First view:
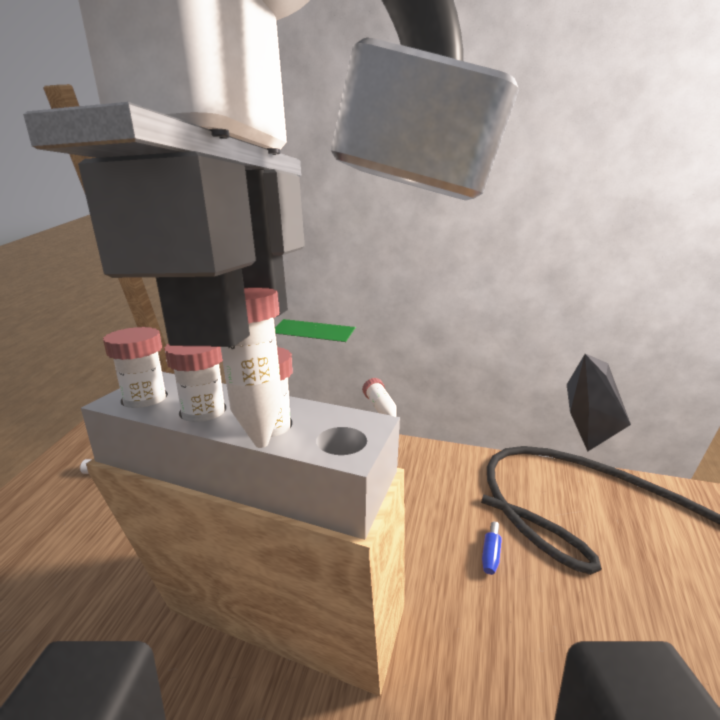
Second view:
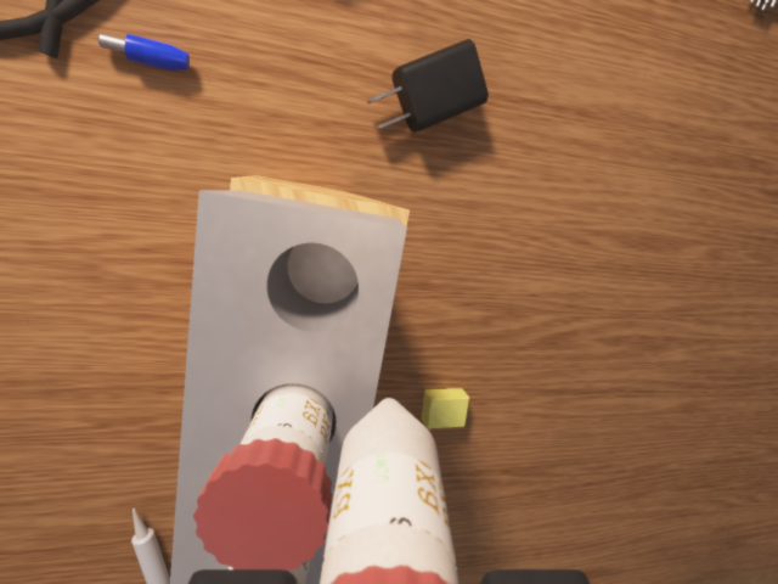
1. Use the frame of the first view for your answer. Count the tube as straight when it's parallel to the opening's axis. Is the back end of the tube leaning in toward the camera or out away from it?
away
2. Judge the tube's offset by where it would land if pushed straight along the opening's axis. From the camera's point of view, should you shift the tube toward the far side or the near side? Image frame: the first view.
The far side
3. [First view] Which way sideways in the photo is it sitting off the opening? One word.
left
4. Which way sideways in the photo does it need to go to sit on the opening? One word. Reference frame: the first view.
right
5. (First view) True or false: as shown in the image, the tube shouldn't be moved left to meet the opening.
True
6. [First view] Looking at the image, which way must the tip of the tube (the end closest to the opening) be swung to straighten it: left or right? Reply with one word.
left
